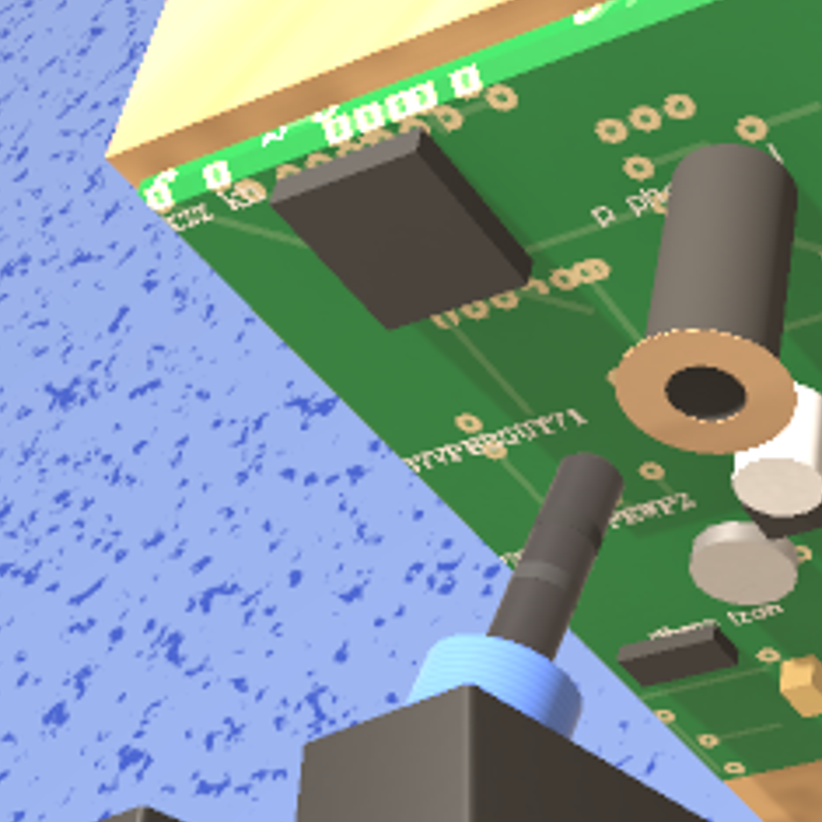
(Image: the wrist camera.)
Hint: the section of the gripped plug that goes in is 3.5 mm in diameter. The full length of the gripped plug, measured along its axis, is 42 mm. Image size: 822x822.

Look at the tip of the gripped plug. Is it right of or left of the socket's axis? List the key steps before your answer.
Tip at (594, 469), socket at (706, 393)
Gap along the axis ≈ 3.3 mm
Pushed straight in, it lands at (603, 421)
Its miss has a component of 97.1 px left
Scale that way ≈ 19.3 px/mm
Offset = 97.1 / 19.3 = 5.0 mm
So: Left
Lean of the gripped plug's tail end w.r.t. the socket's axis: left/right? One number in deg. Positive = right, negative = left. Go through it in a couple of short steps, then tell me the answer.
Tip at (594, 469)
10 mm back along its center line: (532, 619)
If it were straight, that would be at (567, 625)
The difference has a component of 36.0 px left
At about 20.61 px/mm, that's 36.0 / 20.61 = 1.7 mm
Its tail end leans asin(1.7 / 10) = 10° that way, so its tip points right
So: -10
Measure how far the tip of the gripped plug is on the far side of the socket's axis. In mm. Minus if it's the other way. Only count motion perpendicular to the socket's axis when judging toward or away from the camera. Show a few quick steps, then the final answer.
Tip at (594, 469), socket at (706, 393)
Gap along the axis ≈ 3.3 mm
Pushed straight in, it lands at (603, 421)
Its miss has a component of 44.4 px away from the camera
Scale that way ≈ 12.57 px/mm
Offset = 44.4 / 12.57 = 3.5 mm
So: 3.5
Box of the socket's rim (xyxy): [665, 365, 746, 420]
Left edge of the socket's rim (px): (665, 386)
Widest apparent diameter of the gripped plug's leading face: 48 px
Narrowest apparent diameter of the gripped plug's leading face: 28 px
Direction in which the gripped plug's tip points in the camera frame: [0.23, -0.79, 0.57]
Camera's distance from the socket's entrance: 11.0 cm
